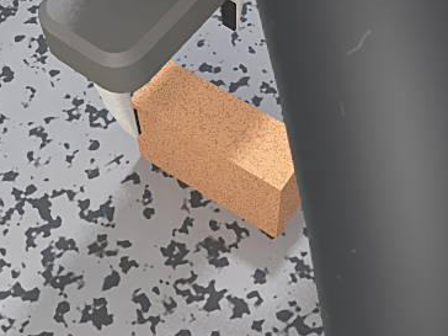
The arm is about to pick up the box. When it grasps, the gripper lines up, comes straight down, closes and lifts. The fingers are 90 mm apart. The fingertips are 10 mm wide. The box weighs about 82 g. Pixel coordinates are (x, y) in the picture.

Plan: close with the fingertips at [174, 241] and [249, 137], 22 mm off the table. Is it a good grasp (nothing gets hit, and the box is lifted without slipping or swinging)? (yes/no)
yes
